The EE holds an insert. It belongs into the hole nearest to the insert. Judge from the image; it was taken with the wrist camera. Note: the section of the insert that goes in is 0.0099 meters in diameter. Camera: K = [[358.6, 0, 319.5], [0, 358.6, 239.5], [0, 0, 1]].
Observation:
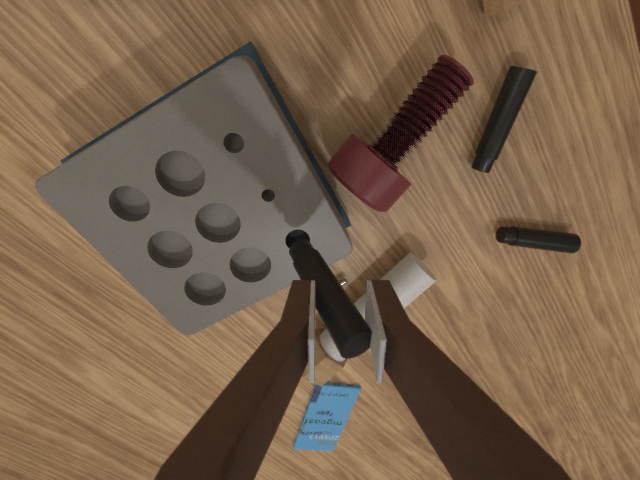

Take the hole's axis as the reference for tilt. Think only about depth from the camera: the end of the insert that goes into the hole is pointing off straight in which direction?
Toward the camera
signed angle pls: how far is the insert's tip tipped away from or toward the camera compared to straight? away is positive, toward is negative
-13°
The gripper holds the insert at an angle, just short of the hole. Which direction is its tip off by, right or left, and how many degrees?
Left, 17 degrees
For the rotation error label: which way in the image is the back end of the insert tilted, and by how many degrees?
Right, 17°
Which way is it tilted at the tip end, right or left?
left
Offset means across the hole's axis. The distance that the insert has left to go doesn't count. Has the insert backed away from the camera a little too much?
No
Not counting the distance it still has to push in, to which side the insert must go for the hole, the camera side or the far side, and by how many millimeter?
To the far side, 4.0 mm.
